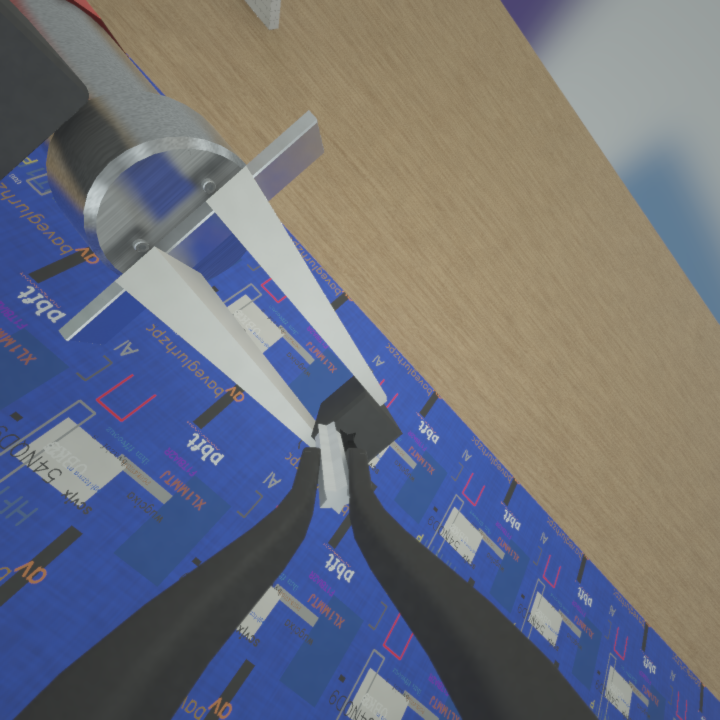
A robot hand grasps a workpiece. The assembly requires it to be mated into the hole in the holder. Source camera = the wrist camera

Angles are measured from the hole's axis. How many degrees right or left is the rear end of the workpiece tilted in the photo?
8° right.
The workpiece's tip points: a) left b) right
a
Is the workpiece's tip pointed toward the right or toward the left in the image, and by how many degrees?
Toward the left, 8°
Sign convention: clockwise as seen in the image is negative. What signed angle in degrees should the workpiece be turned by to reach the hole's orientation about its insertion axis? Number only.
-19
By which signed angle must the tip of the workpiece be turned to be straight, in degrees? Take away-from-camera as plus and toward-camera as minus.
+11°
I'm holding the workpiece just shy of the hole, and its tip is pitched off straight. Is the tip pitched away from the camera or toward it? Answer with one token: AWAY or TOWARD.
TOWARD
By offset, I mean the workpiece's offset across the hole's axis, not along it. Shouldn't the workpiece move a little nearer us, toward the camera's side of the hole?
No
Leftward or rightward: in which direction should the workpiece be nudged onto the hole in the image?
Rightward
